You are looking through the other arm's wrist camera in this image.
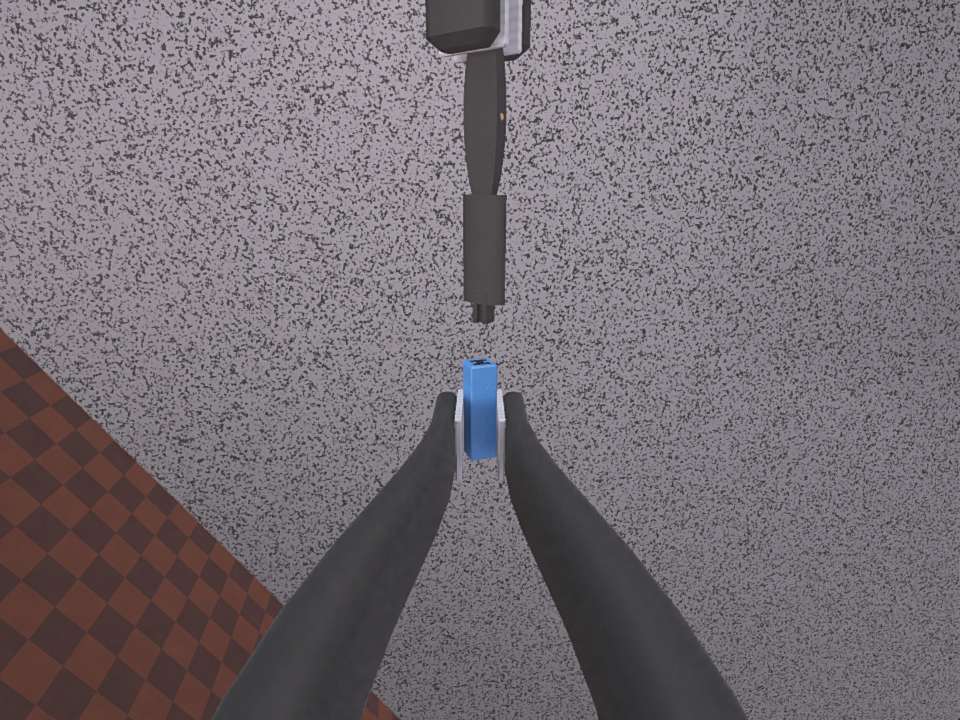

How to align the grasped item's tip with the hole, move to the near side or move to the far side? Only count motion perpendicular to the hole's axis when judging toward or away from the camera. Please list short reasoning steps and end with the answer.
Tip at (483, 322), hole at (479, 362)
Gap along the axis ≈ 10.5 mm
Pushed straight in, it lands at (483, 366)
Its miss has a component of 4.1 px to the near side
Scale that way ≈ 1.21 px/mm
Offset = 4.1 / 1.21 = 3.4 mm
=> Far side

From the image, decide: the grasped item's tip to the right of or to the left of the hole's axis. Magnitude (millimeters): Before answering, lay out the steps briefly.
Tip at (483, 322), hole at (479, 362)
Gap along the axis ≈ 10.5 mm
Pushed straight in, it lands at (483, 366)
Its miss has a component of 3.6 px right
Scale that way ≈ 4.22 px/mm
Offset = 3.6 / 4.22 = 0.9 mm
=> Right, 0.9 mm

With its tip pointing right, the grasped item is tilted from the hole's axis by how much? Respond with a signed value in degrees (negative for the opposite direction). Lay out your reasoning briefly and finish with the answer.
Tip at (483, 322)
50 mm back along its center line: (485, 77)
If it were straight, that would be at (483, 79)
The difference has a component of 1.2 px right
At about 4.98 px/mm, that's 1.2 / 4.98 = 0.2 mm
Its back end leans asin(0.2 / 50) = 0° that way
=> 0

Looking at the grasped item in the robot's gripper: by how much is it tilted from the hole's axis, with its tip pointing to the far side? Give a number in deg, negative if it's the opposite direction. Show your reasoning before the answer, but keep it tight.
If it were straight, the grasped item would be seen about 78° from end-on
It's seen about 76° from end-on
Its back end leans 78 - 76 = 2° to the near side, so its tip points to the far side
=> 2
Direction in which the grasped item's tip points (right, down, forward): [0.00, 0.95, 0.31]
